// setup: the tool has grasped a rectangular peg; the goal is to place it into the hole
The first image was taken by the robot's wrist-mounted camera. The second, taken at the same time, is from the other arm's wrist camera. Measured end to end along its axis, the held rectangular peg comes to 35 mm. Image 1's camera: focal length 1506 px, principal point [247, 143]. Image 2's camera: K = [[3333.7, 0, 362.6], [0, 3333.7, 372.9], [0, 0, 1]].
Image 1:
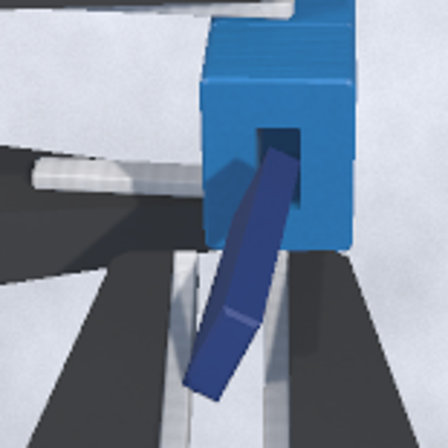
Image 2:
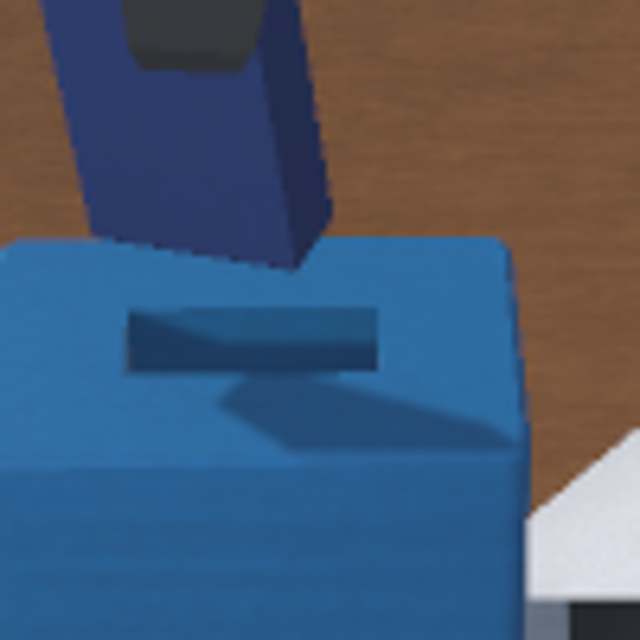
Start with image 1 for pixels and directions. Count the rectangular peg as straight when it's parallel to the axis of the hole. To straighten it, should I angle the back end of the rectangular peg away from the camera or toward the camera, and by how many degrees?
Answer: Away from the camera, 7 degrees
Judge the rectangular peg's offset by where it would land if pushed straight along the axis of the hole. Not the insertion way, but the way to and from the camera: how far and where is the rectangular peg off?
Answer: 1.4 mm too close to the camera
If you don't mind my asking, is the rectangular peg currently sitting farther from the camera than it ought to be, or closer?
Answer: closer
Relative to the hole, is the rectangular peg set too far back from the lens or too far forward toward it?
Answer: Too far forward toward the lens, 1.4 mm.
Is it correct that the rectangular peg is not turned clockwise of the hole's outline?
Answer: No
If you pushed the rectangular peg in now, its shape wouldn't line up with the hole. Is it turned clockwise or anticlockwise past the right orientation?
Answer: It's turned clockwise past it.
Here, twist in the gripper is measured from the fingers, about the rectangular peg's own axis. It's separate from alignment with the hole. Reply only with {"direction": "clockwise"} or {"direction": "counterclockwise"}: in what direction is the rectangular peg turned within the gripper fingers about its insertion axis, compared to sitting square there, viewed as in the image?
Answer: {"direction": "clockwise"}
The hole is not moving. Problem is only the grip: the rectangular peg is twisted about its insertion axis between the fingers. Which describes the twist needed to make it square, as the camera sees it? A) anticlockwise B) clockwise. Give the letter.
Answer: A
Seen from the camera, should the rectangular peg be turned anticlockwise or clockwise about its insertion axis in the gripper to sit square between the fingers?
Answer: Anticlockwise
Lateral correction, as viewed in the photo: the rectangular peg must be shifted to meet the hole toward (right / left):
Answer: Right
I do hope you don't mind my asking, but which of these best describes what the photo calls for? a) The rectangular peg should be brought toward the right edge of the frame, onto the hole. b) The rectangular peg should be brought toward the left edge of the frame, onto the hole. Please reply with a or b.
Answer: a
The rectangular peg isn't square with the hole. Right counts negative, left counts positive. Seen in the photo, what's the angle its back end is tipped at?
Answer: 5°
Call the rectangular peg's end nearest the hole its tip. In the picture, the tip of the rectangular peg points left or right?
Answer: right
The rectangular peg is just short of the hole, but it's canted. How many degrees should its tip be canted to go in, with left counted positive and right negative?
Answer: +5°
